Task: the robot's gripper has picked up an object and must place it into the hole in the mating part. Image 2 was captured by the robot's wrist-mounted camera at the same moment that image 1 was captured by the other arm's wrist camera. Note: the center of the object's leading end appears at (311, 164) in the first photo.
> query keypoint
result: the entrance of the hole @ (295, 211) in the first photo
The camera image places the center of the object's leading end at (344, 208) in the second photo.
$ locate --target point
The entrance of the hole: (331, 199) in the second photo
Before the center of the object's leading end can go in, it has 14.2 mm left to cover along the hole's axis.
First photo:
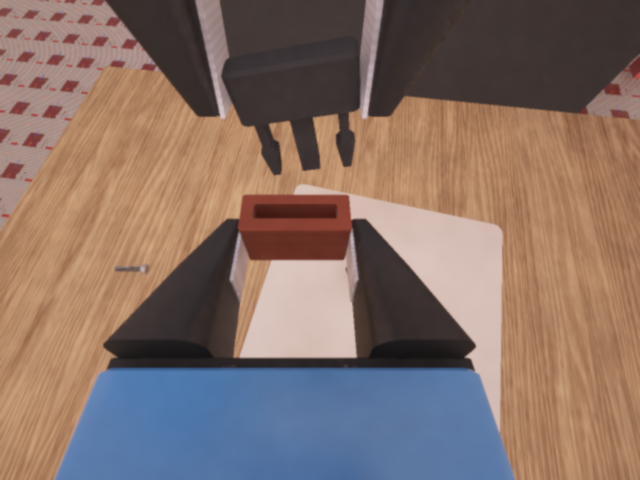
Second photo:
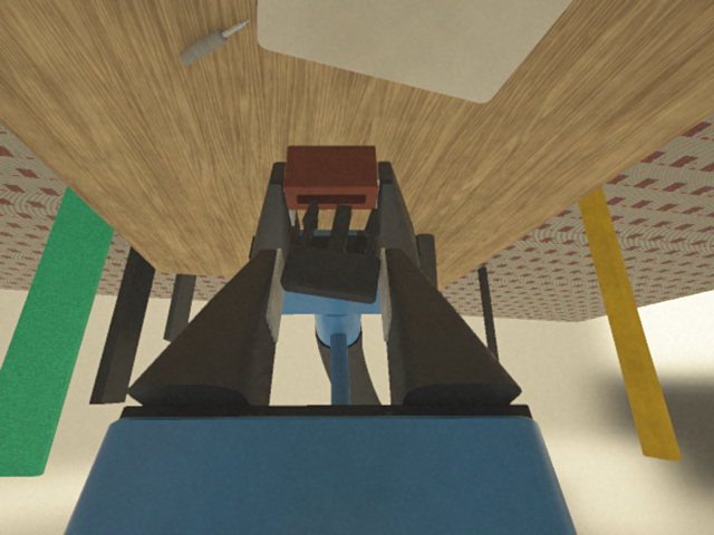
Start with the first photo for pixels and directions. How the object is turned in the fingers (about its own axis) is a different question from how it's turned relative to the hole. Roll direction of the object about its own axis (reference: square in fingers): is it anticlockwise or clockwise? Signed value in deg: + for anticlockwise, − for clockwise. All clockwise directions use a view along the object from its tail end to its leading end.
0
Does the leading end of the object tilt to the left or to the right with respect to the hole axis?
right
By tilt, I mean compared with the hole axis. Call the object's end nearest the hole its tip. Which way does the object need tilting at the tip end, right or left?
Left
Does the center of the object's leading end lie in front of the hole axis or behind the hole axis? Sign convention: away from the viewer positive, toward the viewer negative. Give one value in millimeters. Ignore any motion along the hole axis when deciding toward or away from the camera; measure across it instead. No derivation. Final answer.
11.0
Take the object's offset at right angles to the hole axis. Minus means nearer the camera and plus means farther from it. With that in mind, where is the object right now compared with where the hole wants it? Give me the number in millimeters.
+11.0 mm
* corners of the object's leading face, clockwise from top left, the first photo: (274, 163), (350, 153), (352, 166), (273, 175)
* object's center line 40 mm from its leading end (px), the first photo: (287, 56)
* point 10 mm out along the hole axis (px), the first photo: (294, 195)
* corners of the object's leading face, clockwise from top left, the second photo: (310, 199), (379, 208), (378, 217), (311, 208)
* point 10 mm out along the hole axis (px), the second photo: (331, 216)
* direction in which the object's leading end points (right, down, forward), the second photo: [0.16, -0.88, 0.45]
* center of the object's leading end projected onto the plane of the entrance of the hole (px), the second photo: (344, 183)
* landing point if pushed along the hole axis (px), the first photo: (311, 189)
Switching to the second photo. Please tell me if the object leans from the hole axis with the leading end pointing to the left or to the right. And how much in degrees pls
right, 10°
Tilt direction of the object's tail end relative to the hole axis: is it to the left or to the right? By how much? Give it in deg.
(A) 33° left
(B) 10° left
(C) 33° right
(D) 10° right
B
